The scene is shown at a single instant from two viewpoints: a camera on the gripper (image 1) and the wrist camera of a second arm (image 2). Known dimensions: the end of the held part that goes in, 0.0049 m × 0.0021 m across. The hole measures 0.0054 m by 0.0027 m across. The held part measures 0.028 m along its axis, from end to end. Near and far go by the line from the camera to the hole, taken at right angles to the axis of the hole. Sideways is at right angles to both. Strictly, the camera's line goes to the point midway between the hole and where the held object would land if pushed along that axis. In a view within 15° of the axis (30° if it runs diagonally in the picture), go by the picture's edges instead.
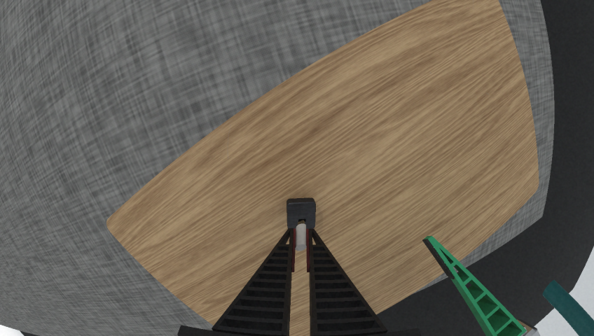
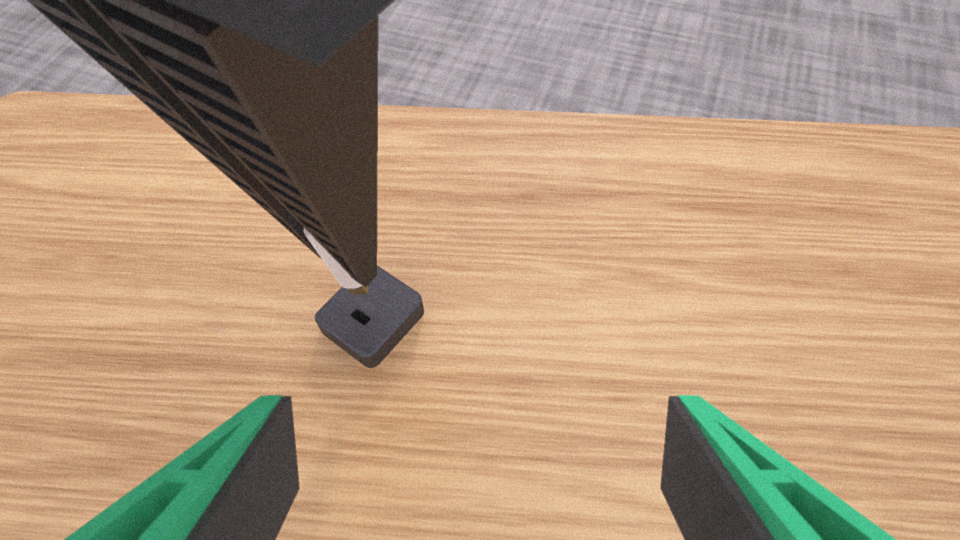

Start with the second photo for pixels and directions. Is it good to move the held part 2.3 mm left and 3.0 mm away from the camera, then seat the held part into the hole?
No. That move goes the wrong way. Tilt the held part's rear end 7.1° right and 3.6° toward the camera, pivoting on its tip. Turn it 29.2° clockwise, as seen from its rear end. Move the held part 2.3 mm left and 3.0 mm toward the camera. Then slide it straight in.

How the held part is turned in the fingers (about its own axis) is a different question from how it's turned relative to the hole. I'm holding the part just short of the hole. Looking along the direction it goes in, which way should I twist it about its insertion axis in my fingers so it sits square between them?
Clockwise

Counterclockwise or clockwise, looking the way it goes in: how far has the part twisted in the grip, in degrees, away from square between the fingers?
counterclockwise, 29.2 degrees

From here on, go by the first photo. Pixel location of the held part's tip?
(301, 222)

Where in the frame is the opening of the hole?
(302, 220)

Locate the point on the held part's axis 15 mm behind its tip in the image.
(301, 235)

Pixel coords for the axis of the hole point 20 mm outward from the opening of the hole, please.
(305, 235)

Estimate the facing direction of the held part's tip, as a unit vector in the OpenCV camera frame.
[0.02, -0.40, 0.92]

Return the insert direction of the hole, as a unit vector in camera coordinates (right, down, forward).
[-0.09, -0.32, 0.94]

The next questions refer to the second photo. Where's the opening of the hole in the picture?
(360, 316)

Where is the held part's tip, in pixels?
(359, 291)

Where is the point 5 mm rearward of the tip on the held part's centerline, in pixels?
(353, 281)

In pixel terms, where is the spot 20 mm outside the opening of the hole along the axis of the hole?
(344, 278)

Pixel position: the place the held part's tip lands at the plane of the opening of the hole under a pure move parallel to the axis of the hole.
(364, 304)

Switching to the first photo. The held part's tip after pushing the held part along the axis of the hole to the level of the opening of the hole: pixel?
(300, 217)
